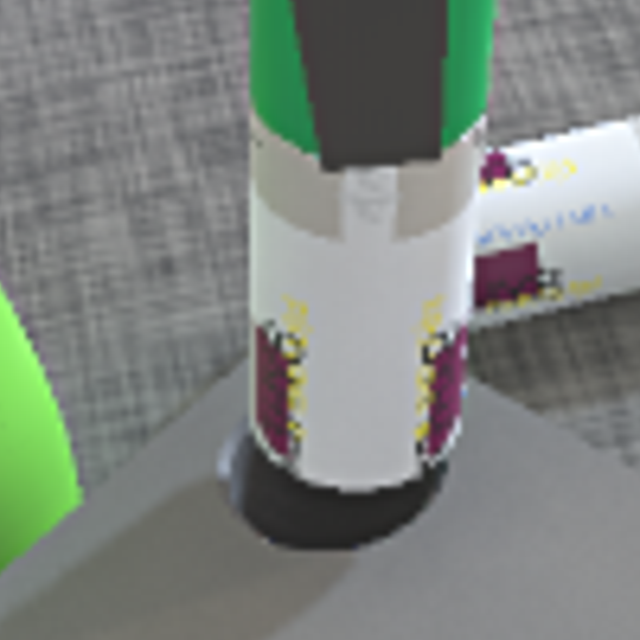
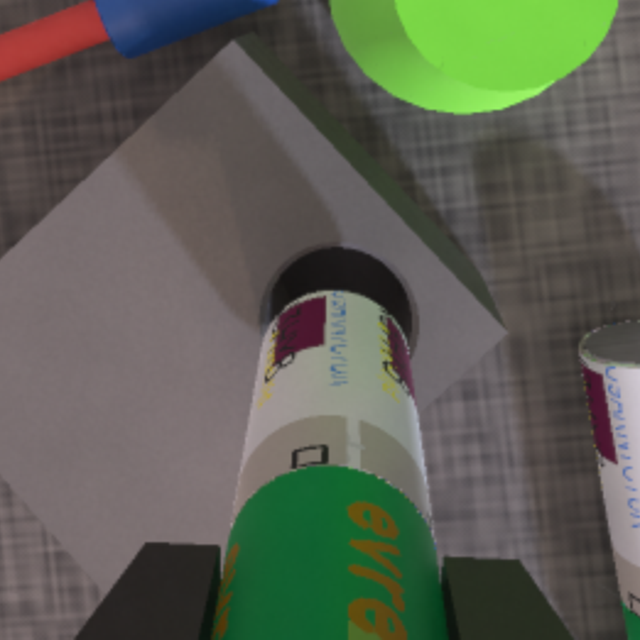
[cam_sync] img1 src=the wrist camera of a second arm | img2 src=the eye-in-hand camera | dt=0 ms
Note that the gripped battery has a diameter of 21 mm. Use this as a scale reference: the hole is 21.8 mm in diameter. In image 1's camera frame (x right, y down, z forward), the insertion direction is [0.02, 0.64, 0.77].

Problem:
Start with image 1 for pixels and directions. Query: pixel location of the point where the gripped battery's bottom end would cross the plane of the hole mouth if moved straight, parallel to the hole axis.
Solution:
(362, 462)
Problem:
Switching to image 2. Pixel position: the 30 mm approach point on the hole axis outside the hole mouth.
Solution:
(335, 405)
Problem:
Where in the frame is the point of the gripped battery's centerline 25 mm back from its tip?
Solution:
(333, 464)
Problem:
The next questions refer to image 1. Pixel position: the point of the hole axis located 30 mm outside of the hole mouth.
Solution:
(301, 252)
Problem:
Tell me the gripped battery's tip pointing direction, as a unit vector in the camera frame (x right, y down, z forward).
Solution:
[-0.09, 0.66, 0.75]
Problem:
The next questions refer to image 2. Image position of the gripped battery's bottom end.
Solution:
(334, 360)
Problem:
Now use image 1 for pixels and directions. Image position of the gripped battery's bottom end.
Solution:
(355, 413)
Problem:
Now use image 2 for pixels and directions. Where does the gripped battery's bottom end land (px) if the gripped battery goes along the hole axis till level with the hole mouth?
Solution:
(335, 342)
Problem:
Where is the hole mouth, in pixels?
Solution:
(338, 321)
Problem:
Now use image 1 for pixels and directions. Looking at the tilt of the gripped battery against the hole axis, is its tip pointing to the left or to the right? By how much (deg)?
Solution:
7° left
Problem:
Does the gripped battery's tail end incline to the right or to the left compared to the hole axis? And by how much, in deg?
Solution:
7° right
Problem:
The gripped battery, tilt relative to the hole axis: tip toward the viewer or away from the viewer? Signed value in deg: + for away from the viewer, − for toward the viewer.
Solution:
0
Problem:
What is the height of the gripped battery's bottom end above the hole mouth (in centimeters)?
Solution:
0.75
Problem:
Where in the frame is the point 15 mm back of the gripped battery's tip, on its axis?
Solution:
(359, 305)
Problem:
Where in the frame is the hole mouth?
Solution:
(332, 462)
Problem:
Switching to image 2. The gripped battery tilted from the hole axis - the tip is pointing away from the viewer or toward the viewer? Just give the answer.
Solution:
Toward
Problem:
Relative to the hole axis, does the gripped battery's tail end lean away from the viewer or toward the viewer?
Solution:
Away
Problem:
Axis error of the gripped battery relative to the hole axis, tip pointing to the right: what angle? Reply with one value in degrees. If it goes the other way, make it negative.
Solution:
-1
